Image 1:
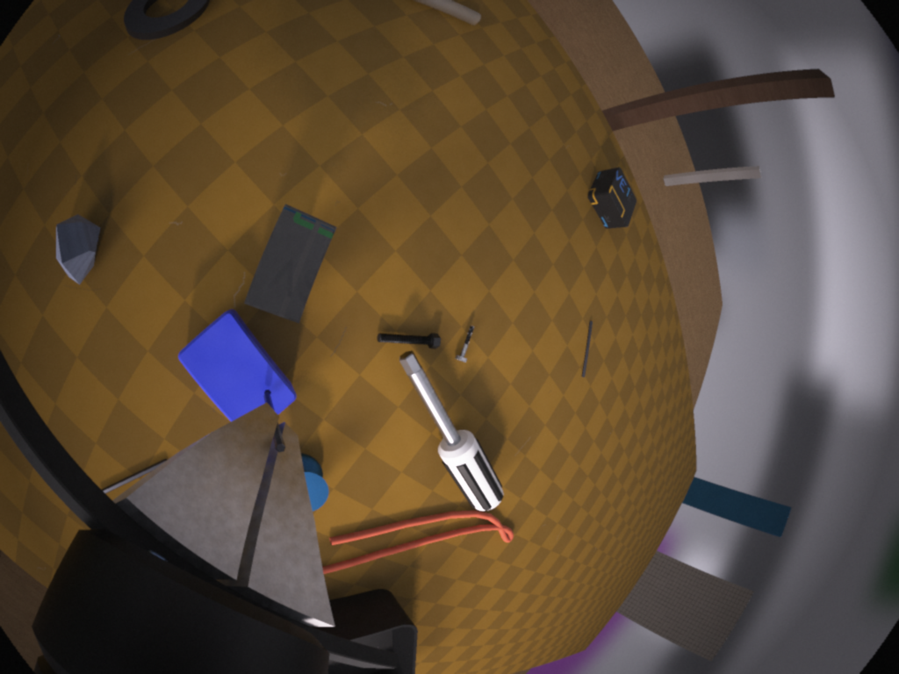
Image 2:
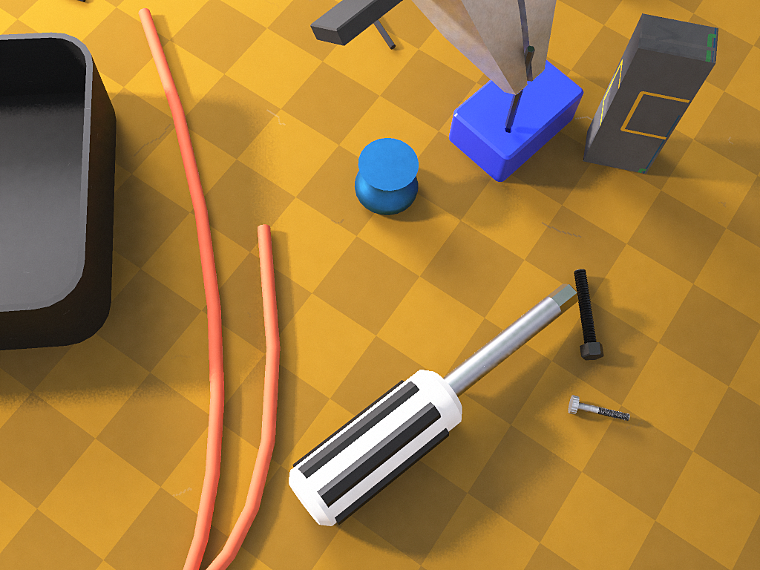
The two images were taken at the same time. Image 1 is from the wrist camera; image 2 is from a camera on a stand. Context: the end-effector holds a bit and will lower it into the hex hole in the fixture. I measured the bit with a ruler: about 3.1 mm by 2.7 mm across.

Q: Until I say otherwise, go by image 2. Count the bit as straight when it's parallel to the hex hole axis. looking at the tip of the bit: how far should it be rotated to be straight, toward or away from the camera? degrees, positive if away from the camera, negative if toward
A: -2°
